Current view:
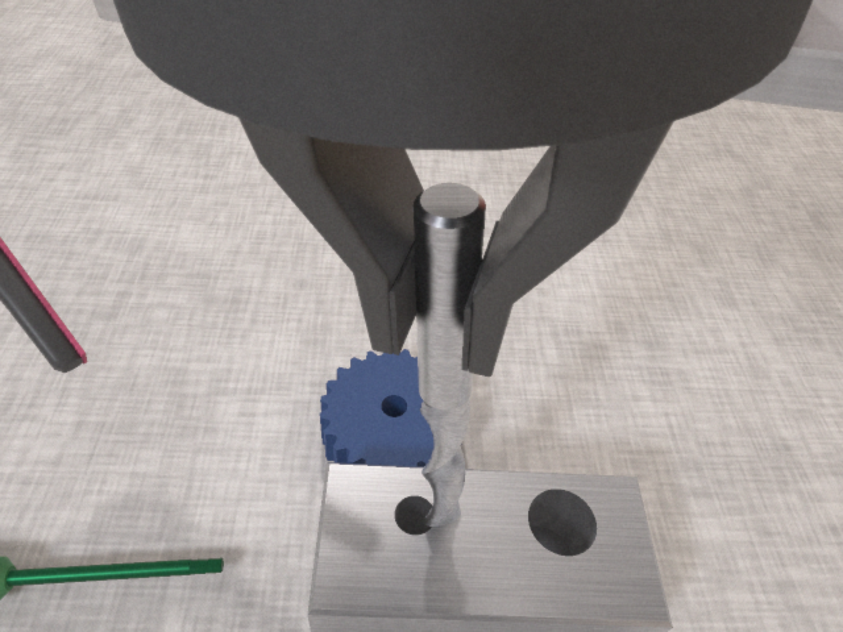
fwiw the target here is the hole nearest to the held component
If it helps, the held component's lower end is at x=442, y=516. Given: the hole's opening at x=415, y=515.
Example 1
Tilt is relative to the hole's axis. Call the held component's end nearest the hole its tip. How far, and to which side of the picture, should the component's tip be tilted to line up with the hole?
5.3° to the left
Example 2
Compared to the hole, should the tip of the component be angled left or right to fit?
Left.
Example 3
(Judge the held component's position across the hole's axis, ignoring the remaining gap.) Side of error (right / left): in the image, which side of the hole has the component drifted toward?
Right
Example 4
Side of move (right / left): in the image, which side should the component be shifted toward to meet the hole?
Left
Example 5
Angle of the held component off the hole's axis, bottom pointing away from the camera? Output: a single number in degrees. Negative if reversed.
-0.3
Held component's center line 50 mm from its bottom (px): x=444, y=424
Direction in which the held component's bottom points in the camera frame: [0.01, 0.68, 0.73]
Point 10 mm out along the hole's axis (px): x=417, y=500
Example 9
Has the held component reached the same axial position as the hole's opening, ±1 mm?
Yes
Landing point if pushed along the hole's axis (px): x=442, y=517
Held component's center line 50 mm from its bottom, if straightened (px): x=463, y=428
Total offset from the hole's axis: 8 mm
